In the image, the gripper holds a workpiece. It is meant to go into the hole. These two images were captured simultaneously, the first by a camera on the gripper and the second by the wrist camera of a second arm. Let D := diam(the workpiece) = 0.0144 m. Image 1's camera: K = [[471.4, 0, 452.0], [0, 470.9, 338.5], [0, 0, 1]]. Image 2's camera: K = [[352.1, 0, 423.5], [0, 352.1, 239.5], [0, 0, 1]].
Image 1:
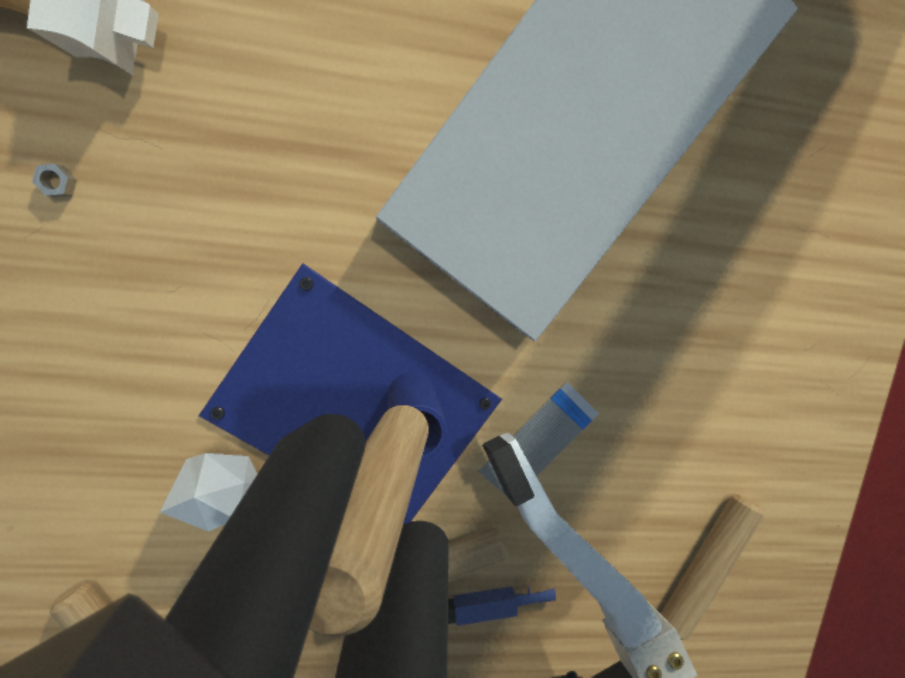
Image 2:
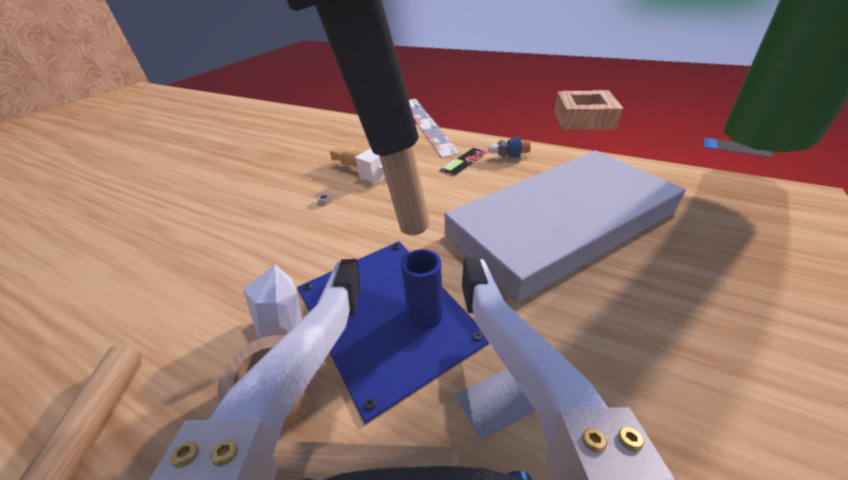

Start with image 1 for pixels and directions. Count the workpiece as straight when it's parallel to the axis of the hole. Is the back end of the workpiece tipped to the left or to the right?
left
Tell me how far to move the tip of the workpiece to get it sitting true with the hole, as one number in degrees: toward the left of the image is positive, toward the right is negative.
10°
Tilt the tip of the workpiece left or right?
Left
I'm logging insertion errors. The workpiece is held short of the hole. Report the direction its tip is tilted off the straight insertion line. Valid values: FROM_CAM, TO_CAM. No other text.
FROM_CAM
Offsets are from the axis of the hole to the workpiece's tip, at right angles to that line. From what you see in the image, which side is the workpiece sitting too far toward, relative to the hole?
The left
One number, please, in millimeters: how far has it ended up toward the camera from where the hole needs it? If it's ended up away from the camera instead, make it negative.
+8.1 mm
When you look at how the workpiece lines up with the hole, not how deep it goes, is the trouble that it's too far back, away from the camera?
No
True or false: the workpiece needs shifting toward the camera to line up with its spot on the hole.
False
